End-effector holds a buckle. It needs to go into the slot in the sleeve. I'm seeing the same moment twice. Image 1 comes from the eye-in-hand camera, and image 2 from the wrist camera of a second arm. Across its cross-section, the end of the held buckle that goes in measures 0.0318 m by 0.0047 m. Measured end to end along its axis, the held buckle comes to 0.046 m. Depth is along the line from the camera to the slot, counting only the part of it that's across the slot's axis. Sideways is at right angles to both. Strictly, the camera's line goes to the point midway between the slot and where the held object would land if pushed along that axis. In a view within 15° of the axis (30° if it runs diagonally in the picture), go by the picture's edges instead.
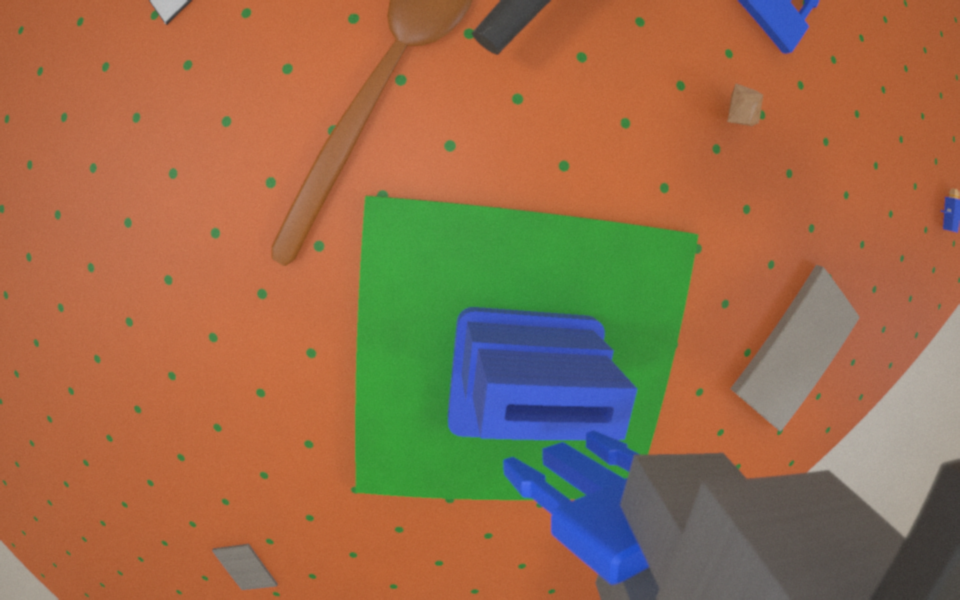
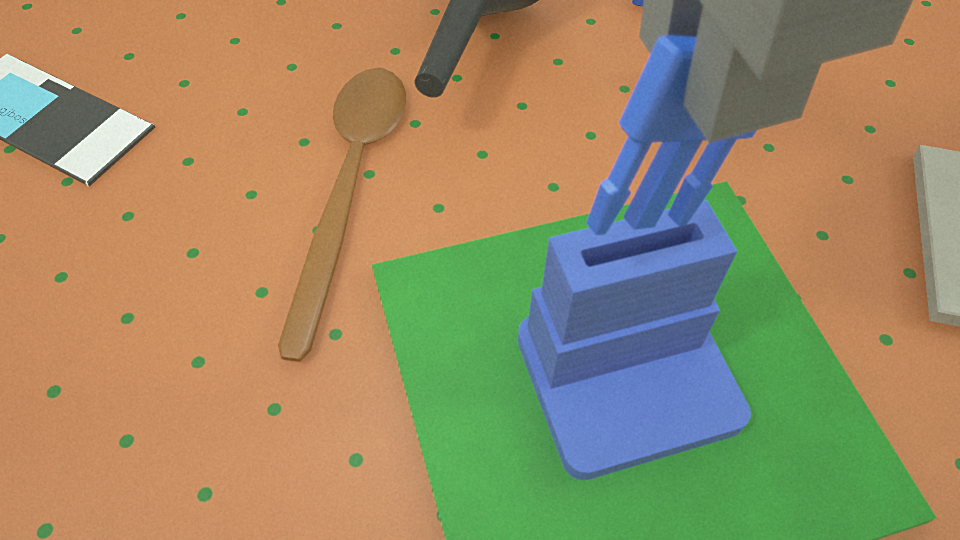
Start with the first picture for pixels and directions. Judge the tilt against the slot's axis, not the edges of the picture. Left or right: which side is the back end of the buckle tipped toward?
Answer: Right

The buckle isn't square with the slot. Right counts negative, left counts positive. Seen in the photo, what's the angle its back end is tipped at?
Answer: -21°

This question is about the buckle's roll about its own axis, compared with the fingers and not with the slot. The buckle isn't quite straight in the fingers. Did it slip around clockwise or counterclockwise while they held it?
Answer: It slipped around counterclockwise, 7 degrees.

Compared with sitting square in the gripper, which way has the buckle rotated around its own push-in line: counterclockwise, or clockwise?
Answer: It has rotated counterclockwise, by 7 degrees.

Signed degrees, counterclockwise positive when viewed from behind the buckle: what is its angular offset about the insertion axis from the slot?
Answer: +8

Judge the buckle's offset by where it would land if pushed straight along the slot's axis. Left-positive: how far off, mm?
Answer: 6.7 mm

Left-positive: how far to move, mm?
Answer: -6.7 mm
